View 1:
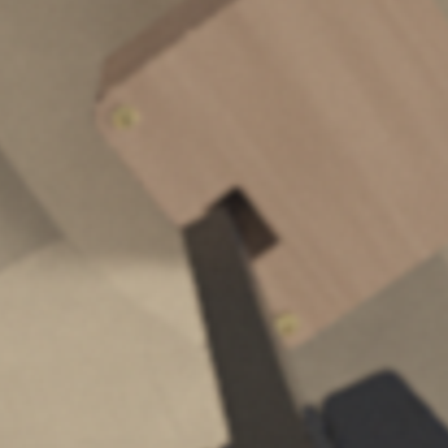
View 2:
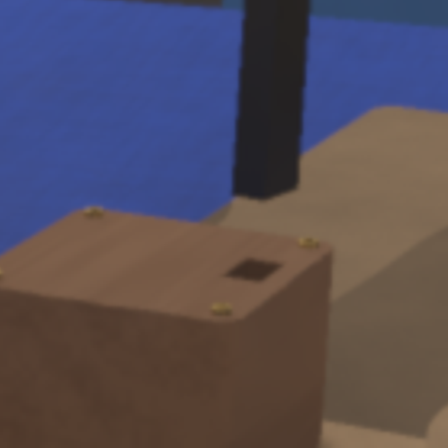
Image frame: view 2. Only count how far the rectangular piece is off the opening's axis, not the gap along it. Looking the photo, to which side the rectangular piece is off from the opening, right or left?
Right
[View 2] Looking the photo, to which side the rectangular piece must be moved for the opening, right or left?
Left
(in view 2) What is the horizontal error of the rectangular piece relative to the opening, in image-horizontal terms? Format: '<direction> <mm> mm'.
right 1 mm
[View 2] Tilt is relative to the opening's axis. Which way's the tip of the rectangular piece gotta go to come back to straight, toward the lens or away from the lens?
Away
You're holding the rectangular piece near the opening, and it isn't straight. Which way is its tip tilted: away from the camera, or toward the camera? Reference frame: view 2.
toward
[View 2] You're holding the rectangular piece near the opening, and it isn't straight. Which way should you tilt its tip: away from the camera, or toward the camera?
away
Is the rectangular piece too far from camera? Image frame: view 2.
No
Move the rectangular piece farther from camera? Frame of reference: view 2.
Yes
